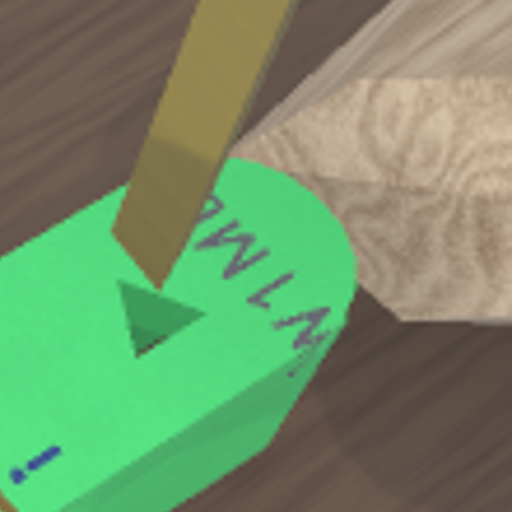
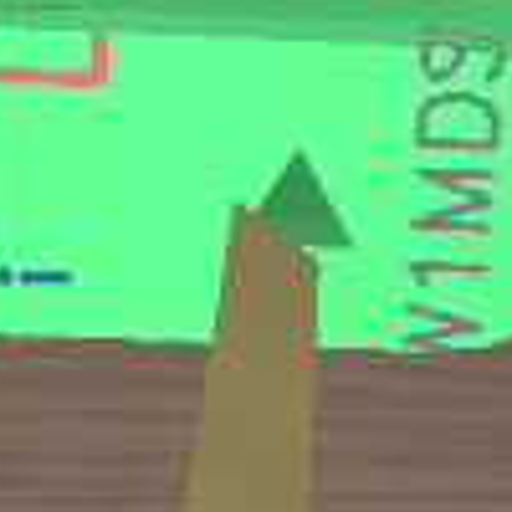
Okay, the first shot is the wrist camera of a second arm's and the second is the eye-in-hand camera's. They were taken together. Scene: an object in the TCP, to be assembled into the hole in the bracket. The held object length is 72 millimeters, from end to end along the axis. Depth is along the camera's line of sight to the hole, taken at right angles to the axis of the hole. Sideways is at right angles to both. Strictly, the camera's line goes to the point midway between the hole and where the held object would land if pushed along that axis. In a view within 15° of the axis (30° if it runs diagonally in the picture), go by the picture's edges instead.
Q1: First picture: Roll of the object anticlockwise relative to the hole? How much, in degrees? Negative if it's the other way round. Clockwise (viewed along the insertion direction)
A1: 24
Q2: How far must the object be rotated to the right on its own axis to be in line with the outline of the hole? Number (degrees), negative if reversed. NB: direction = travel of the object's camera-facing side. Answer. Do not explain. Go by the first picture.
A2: -24
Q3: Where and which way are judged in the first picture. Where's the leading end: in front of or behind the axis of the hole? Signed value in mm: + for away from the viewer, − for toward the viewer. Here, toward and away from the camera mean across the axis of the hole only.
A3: -1.7
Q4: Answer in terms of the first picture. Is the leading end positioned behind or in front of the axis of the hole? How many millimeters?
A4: in front, 1.7 mm
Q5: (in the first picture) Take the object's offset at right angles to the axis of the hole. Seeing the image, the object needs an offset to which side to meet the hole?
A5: The right
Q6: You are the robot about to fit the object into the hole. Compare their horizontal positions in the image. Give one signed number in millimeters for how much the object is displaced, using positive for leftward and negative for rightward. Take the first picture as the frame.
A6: +2.4 mm
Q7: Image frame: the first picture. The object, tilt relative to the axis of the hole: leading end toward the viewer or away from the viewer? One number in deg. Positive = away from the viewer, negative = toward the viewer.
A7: 0
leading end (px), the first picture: (153, 252)
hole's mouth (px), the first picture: (153, 316)
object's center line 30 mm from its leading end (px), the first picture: (247, 35)
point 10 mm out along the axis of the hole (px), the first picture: (180, 258)
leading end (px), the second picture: (257, 251)
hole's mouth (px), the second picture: (296, 213)
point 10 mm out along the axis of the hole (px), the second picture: (293, 262)
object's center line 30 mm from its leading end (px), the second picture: (235, 444)
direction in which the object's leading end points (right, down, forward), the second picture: [0.01, -0.35, 0.94]
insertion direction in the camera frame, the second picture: [0.00, -0.35, 0.94]
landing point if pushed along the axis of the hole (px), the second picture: (263, 196)
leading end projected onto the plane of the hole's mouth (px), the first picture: (124, 319)
